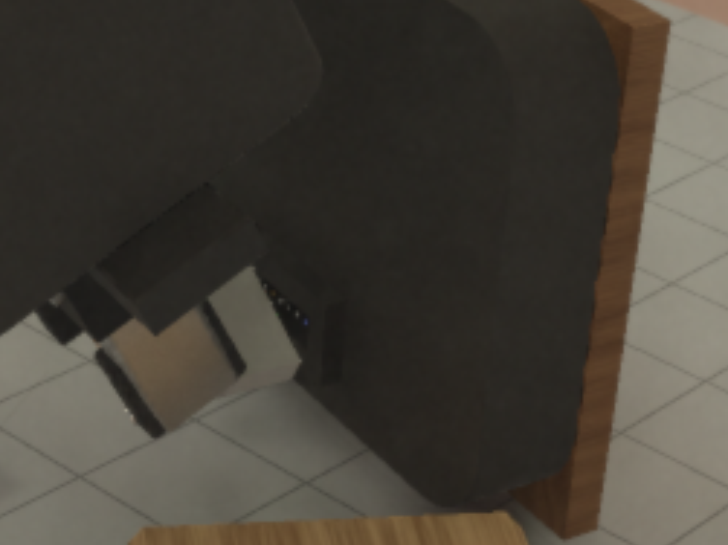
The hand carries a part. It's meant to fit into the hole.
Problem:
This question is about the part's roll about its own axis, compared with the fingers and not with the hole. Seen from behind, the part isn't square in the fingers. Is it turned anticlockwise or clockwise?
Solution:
clockwise
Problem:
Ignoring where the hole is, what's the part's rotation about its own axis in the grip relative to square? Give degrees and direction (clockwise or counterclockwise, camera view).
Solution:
28° clockwise
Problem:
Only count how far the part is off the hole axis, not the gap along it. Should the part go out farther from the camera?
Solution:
Yes
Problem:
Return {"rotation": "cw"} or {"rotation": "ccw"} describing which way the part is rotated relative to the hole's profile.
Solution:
{"rotation": "cw"}
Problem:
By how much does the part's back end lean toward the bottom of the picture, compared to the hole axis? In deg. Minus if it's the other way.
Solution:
0
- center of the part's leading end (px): (265, 307)
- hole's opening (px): (268, 299)
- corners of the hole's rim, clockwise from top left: (231, 249), (309, 317), (307, 350), (229, 281)
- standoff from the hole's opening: 6 mm
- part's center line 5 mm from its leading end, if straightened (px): (235, 314)
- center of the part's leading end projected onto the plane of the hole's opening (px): (301, 298)
